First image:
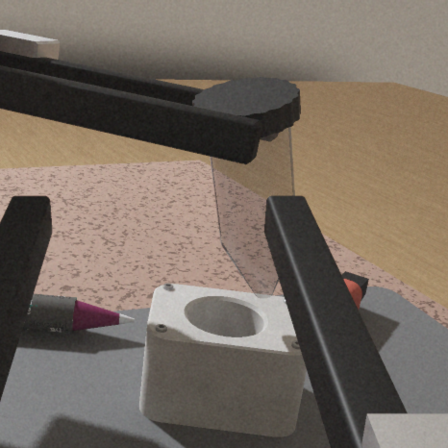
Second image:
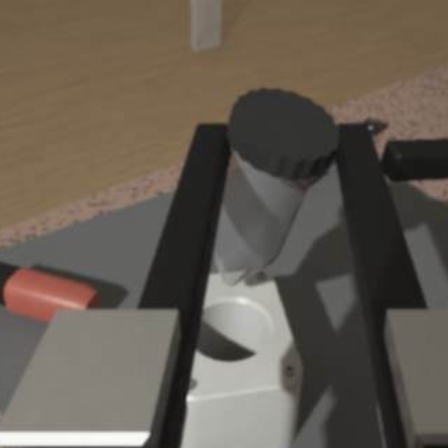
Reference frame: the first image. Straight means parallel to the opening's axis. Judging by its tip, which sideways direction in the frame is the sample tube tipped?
Right
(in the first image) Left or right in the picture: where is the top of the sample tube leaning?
Left
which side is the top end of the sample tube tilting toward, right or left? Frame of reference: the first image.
left
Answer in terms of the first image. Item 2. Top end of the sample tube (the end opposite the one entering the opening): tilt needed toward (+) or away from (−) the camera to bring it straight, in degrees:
-11°
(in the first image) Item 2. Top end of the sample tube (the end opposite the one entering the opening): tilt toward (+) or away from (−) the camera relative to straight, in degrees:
11°
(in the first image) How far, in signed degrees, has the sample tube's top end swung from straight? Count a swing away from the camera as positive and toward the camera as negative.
-11°
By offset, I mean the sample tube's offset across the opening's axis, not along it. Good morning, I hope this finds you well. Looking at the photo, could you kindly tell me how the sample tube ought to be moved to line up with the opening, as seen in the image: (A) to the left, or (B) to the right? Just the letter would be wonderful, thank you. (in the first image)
A
